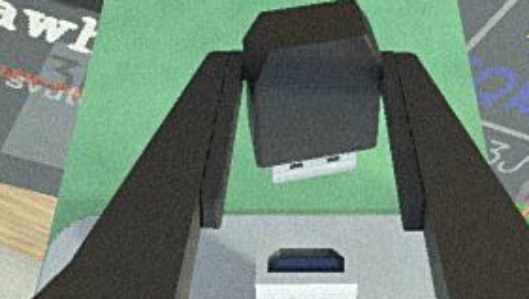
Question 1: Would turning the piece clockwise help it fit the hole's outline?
Yes.

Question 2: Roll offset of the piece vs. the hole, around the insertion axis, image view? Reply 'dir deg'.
ccw 11

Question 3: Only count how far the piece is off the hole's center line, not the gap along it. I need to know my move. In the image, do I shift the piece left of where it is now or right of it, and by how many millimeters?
Left of it, 1.1 mm

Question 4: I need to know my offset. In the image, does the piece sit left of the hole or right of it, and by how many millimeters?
Right of it, 1.1 mm

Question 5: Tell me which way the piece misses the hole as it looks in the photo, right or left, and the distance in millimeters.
Right, 1.1 millimeters

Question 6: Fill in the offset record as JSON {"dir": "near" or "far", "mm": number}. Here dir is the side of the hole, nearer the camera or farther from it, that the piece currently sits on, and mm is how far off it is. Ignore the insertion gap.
{"dir": "far", "mm": 1.7}
